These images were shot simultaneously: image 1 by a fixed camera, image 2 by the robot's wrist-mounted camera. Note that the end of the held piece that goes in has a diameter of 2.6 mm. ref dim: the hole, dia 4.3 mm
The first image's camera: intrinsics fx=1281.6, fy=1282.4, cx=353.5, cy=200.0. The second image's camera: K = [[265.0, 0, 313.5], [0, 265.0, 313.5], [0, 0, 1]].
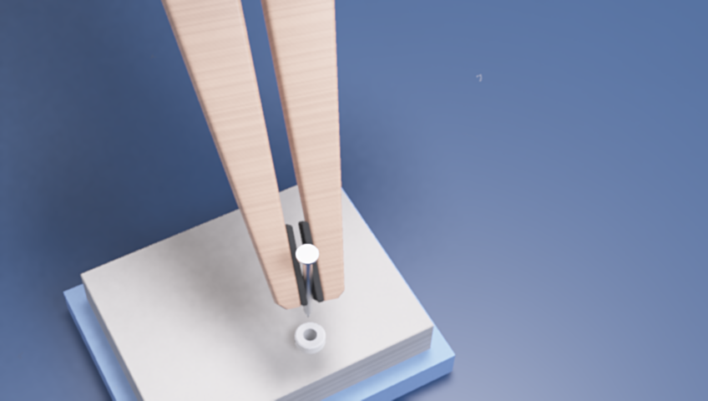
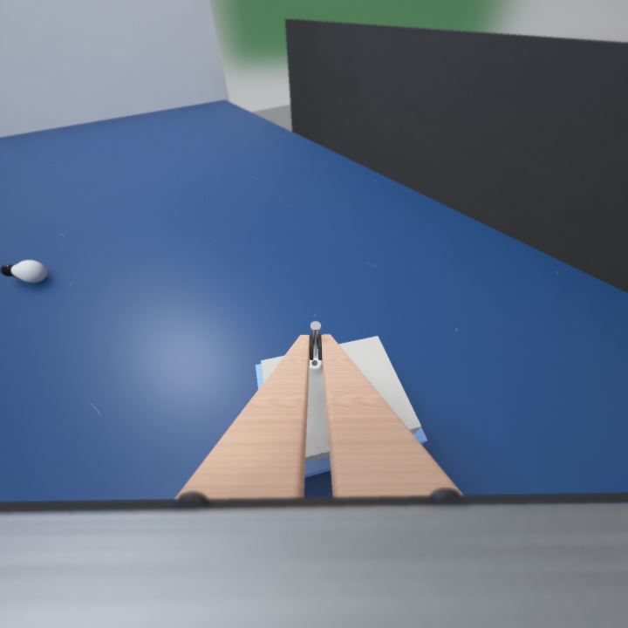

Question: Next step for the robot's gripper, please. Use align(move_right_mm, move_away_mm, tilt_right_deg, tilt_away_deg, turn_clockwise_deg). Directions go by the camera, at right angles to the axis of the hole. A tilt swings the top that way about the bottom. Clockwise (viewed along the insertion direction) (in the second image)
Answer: align(-0.5, 0.2, 0, 0, 0)
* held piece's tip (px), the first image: (308, 316)
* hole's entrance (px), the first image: (310, 334)
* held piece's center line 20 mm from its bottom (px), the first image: (307, 277)
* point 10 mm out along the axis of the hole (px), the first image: (310, 316)
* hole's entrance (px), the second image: (314, 363)
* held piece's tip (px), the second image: (315, 355)
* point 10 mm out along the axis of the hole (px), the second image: (314, 355)
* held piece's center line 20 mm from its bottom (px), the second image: (315, 337)
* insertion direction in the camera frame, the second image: [0.01, 0.64, 0.77]
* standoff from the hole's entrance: 0.96 cm
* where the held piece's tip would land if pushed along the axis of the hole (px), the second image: (315, 363)
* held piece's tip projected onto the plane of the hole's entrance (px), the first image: (308, 334)
